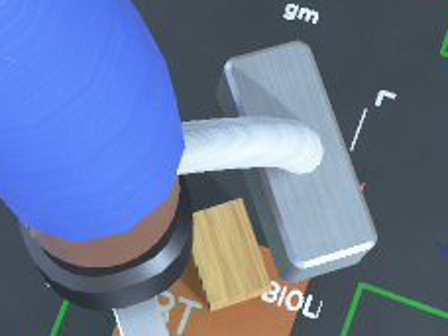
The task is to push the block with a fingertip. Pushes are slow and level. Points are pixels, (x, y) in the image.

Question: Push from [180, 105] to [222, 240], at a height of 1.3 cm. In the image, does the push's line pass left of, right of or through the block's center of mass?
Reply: Through it

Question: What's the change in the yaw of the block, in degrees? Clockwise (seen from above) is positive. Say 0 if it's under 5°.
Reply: 0
